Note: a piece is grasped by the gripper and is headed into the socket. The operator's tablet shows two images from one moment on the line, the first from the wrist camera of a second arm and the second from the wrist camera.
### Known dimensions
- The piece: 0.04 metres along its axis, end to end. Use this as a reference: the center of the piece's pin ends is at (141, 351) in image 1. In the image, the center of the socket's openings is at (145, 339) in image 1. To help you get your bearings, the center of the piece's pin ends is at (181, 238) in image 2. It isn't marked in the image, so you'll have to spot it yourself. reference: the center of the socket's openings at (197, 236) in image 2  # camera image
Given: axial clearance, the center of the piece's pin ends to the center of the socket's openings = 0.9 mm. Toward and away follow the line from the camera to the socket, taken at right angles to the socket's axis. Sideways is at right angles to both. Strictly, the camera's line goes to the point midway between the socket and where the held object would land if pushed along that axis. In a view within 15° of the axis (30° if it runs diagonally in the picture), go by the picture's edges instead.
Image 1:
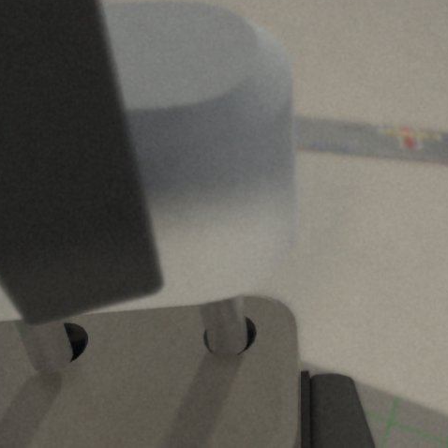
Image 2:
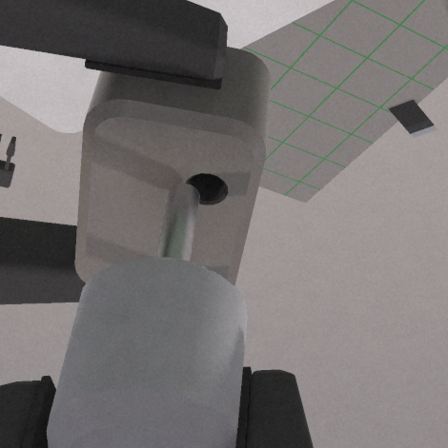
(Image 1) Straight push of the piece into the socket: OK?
No. Turn the piece 4° clockwise, as seen from its back end. Move the piece 0.8 mm to the right and 2.1 mm away from the viewer. Then push it straight in.
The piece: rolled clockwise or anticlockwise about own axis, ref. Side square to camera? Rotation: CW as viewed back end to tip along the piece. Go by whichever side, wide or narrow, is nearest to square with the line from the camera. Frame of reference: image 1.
clockwise
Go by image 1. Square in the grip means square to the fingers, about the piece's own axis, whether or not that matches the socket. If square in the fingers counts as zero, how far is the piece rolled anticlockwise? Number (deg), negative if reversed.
-12
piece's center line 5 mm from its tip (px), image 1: (134, 323)
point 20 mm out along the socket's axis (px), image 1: (106, 217)
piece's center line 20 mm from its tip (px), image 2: (162, 351)
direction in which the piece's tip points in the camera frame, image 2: [-0.05, -0.70, 0.71]
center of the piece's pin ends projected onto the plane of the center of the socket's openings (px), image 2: (182, 234)
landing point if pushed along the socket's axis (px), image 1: (143, 355)
